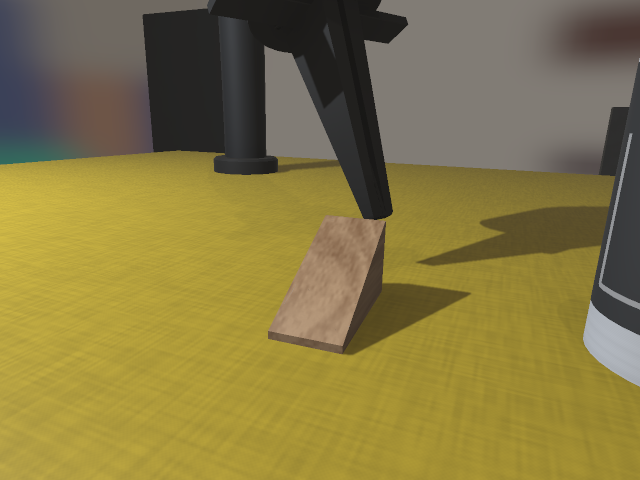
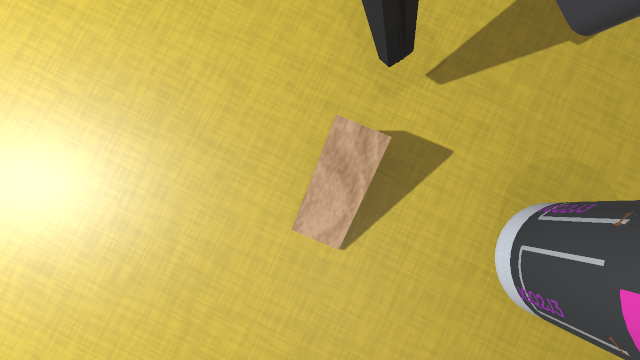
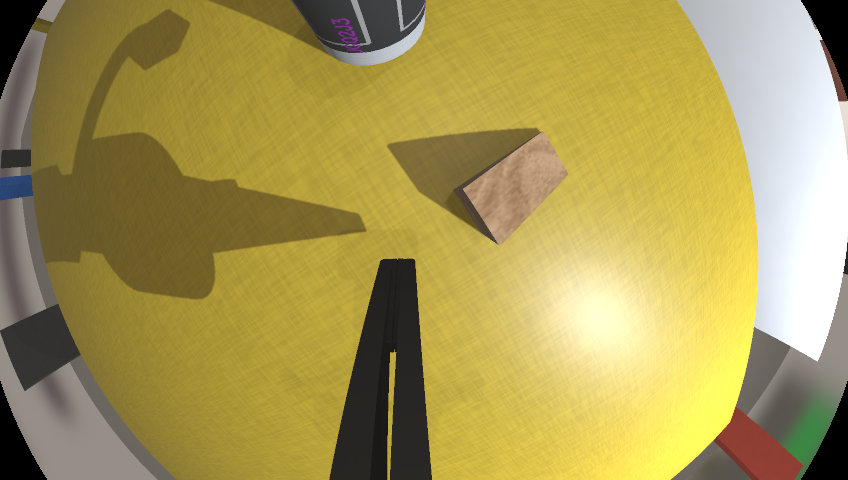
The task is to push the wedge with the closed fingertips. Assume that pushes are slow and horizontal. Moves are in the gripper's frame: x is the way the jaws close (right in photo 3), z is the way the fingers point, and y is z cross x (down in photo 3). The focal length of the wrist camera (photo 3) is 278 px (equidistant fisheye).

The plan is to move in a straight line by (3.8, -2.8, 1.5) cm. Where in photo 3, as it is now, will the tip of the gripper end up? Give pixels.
(489, 186)

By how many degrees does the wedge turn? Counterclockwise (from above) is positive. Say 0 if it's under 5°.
-12

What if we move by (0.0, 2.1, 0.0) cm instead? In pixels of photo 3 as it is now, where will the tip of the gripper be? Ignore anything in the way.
(401, 295)

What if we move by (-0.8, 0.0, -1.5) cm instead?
(376, 290)
